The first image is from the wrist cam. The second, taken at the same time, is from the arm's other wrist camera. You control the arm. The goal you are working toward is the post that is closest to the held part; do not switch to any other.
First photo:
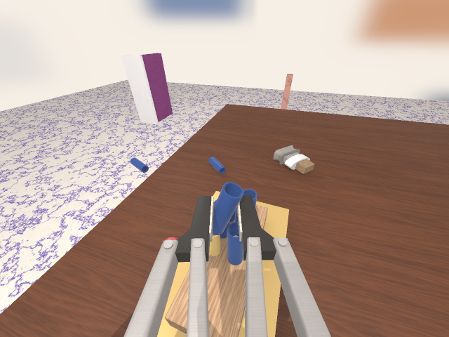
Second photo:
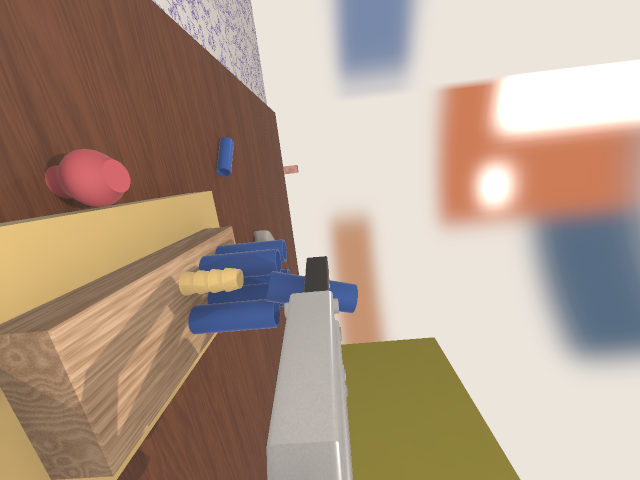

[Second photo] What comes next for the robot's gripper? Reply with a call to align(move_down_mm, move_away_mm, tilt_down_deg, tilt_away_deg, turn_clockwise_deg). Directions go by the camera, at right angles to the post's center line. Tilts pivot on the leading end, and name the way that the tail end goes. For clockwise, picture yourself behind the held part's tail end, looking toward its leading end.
align(-4.7, 1.1, -14, -13, 0)
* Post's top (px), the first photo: (213, 233)
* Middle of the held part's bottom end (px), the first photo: (215, 226)
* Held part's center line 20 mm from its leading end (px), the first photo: (223, 210)
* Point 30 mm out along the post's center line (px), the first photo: (211, 208)
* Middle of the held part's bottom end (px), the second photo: (269, 285)
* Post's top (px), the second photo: (240, 278)
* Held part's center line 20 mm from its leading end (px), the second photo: (311, 292)
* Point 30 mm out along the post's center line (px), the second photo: (302, 272)
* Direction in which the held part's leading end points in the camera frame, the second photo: [-0.97, -0.17, -0.14]
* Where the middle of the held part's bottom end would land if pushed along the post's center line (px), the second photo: (239, 288)
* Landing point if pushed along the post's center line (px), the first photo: (216, 237)
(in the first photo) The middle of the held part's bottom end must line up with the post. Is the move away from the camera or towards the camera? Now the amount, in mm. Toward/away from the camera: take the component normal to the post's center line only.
4 mm away
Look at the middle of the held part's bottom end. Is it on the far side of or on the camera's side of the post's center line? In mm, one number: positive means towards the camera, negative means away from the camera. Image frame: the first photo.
4
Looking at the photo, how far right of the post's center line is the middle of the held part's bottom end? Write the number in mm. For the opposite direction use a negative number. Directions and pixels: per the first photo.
2
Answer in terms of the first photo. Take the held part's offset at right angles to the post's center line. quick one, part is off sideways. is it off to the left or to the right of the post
to the right
